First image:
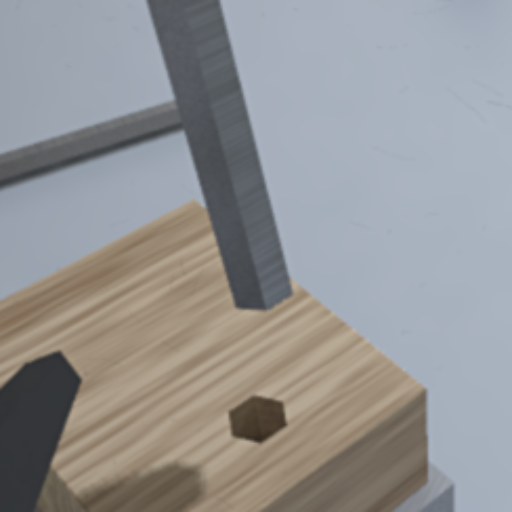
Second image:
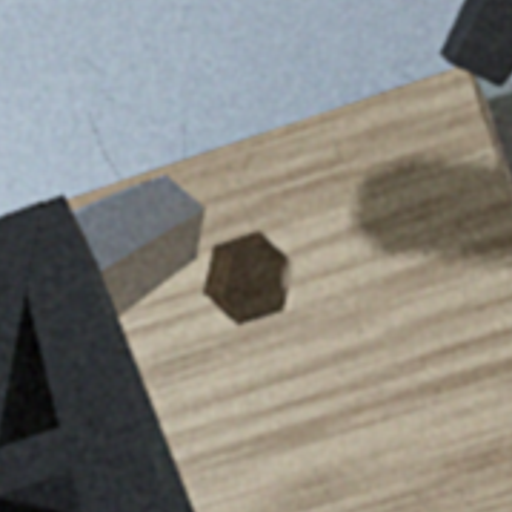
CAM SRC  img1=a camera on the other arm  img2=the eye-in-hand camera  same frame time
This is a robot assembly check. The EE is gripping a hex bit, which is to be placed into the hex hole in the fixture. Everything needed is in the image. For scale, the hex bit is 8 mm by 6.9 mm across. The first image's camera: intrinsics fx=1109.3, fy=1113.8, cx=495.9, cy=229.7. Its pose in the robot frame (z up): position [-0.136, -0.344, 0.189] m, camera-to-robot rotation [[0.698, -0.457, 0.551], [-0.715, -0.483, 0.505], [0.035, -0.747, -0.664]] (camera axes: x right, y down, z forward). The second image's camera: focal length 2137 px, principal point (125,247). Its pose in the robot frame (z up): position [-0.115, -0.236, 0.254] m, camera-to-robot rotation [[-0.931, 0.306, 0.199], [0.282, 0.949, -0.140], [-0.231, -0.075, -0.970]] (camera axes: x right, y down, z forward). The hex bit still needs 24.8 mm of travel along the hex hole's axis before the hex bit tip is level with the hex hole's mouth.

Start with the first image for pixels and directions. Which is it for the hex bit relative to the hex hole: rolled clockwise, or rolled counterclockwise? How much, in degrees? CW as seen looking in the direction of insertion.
1° counterclockwise
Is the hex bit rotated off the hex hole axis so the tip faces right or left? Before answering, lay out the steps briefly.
Tip at (263,294)
30 mm back along its center line: (202,68)
If it were straight, that would be at (233,86)
The difference has a component of 27.6 px left
At about 9.9 px/mm, that's 27.6 / 9.9 = 2.8 mm
Its tail end leans asin(2.8 / 30) = 5° that way, so its tip points right
Final answer: Right
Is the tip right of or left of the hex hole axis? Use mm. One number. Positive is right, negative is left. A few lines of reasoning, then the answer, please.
Tip at (263,294), hex hole at (257,418)
Gap along the axis ≈ 24.8 mm
Pushed straight in, it lands at (282,425)
Its miss has a component of 23.9 px right
Scale that way ≈ 7.58 px/mm
Offset = 23.9 / 7.58 = 3.2 mm
Final answer: 3.2
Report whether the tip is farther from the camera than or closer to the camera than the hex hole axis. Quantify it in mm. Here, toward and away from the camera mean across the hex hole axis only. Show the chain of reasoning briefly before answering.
Tip at (263,294), hex hole at (257,418)
Gap along the axis ≈ 24.8 mm
Pushed straight in, it lands at (282,425)
Its miss has a component of 11.5 px closer to the camera
Scale that way ≈ 5.79 px/mm
Offset = 11.5 / 5.79 = 2.0 mm
Final answer: 2.0 mm closer
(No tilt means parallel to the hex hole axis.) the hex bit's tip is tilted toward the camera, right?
yes
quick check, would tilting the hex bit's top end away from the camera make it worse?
yes
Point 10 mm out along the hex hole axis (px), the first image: (249,369)
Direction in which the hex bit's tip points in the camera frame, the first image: [0.10, 0.82, 0.56]
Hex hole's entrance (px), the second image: (248,278)
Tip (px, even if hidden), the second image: (158,224)
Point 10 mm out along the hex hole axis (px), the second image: (227,270)
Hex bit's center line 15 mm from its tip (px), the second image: (124,244)
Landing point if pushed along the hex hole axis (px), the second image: (219,248)
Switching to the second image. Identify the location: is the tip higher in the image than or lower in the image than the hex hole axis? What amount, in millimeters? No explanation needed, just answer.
2.7 mm higher
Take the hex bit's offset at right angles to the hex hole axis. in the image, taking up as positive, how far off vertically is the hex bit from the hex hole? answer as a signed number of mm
+2.7 mm
